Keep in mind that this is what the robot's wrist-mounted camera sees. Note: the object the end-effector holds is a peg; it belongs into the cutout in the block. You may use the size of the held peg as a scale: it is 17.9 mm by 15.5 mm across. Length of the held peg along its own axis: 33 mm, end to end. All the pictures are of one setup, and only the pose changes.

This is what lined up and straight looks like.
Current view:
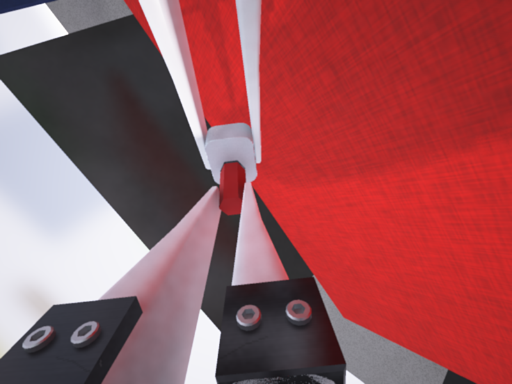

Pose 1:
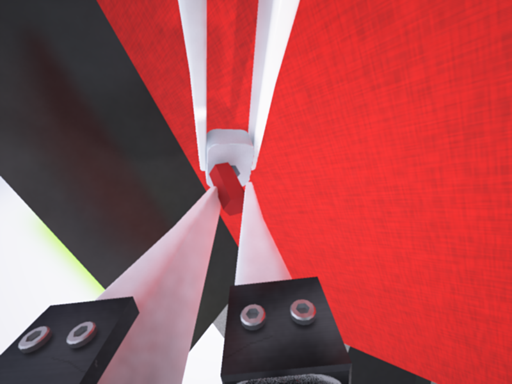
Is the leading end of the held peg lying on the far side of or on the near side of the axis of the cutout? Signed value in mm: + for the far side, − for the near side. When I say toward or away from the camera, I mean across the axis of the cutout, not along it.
-5.4

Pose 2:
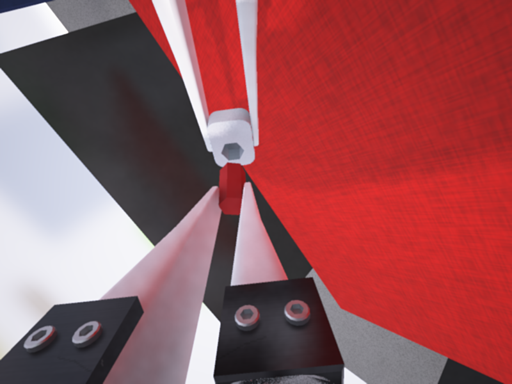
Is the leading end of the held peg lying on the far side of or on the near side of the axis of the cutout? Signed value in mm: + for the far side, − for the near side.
0.0

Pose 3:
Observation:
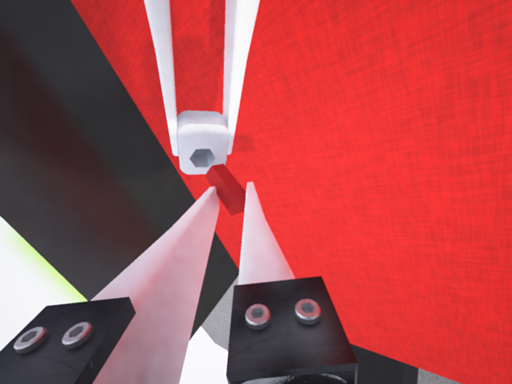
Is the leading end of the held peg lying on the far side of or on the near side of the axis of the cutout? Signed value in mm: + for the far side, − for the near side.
7.6

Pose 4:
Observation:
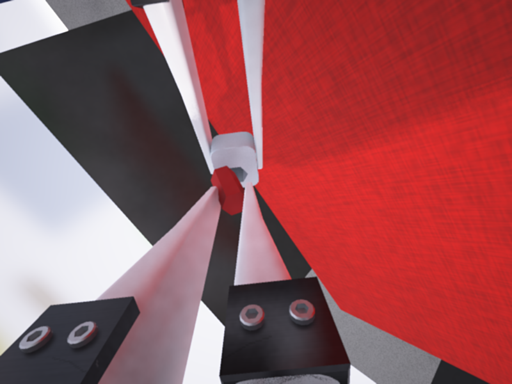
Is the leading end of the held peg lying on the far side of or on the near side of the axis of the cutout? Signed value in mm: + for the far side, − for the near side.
-6.4

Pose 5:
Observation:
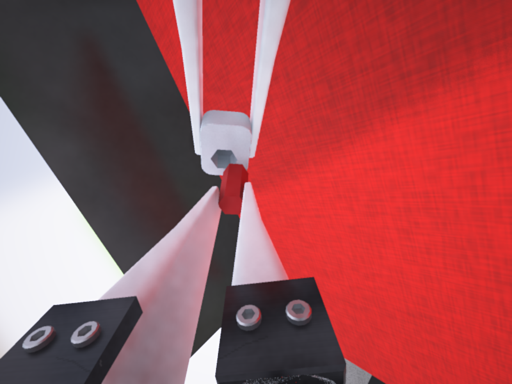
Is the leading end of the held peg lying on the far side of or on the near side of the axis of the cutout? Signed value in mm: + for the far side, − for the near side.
10.9

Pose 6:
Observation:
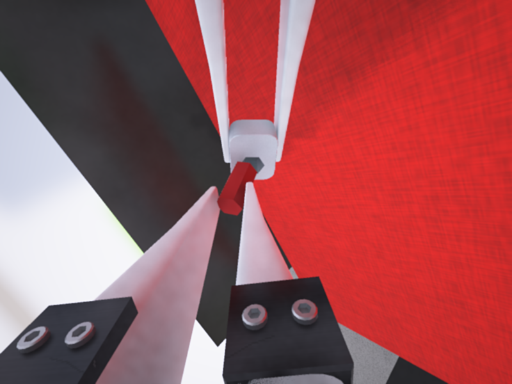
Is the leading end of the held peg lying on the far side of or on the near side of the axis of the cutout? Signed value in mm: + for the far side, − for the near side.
0.1

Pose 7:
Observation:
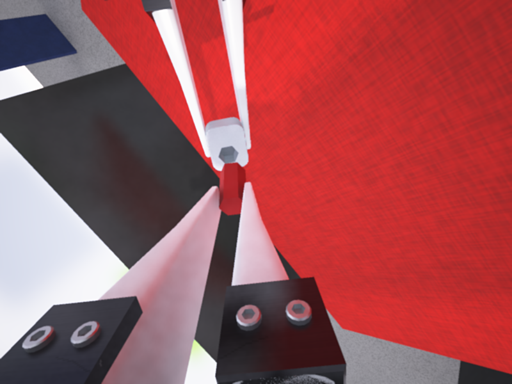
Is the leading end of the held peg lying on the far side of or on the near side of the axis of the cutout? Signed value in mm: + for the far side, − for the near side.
-8.4
